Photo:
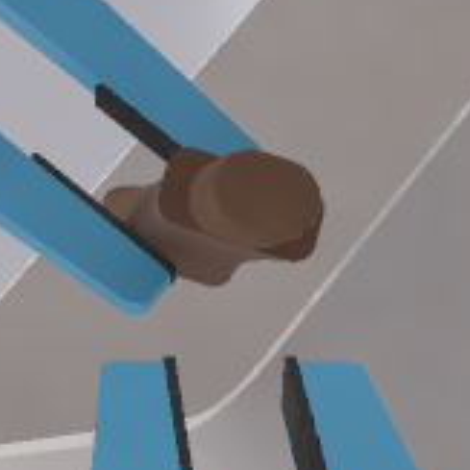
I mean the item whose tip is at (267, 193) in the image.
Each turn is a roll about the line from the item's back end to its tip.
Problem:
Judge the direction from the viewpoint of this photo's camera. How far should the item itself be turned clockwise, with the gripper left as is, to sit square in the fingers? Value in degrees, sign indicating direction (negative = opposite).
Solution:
26
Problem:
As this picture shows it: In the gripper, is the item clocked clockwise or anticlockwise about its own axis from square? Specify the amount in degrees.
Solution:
Anticlockwise, 26 degrees
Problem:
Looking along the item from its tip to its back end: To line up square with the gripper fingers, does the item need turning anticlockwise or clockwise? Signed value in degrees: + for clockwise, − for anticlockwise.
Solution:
26
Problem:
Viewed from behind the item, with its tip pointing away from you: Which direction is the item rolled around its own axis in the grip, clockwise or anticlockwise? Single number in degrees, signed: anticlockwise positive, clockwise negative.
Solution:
-26
